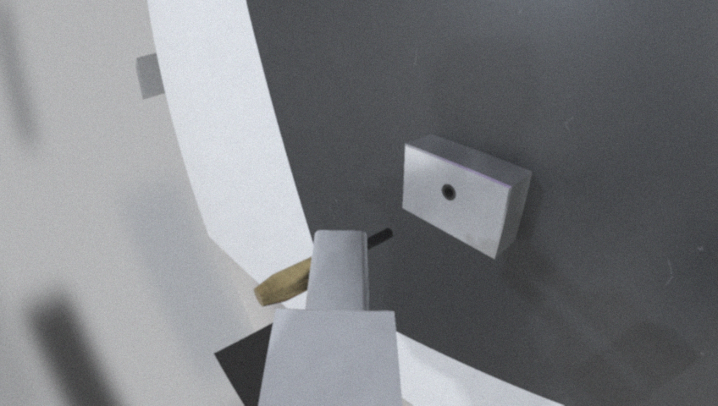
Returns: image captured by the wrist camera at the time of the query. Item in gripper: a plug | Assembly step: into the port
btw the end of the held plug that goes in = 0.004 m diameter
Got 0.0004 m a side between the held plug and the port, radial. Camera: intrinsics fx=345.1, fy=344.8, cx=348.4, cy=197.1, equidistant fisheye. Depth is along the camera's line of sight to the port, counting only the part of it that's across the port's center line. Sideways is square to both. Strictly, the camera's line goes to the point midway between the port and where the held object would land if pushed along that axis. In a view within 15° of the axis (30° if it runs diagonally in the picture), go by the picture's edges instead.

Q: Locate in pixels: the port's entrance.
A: (448, 192)

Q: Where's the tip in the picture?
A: (390, 232)

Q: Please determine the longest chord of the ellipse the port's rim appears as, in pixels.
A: 11 px

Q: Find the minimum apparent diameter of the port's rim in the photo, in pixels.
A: 8 px

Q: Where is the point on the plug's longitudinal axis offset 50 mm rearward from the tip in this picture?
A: (269, 292)

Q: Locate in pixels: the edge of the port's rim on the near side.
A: (452, 190)

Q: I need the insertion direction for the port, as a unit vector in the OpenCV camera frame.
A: [0.78, -0.35, 0.52]

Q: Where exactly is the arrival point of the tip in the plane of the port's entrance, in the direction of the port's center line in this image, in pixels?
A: (448, 198)

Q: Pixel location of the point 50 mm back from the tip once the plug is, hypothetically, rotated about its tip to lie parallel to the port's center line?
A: (270, 297)

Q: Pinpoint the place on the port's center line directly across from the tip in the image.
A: (390, 225)

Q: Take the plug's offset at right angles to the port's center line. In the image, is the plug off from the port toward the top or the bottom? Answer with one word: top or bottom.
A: bottom

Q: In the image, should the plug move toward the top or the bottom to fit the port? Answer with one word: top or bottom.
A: top

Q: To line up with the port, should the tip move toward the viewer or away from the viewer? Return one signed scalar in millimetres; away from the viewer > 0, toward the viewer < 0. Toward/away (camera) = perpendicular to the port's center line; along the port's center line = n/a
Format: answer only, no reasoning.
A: -2.2

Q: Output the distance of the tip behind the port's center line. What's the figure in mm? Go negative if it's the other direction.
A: 2.2

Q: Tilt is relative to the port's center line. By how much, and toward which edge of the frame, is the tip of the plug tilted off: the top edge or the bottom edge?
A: 2° toward the bottom edge

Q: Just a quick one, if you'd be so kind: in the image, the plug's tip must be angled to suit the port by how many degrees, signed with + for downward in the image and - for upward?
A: -2°
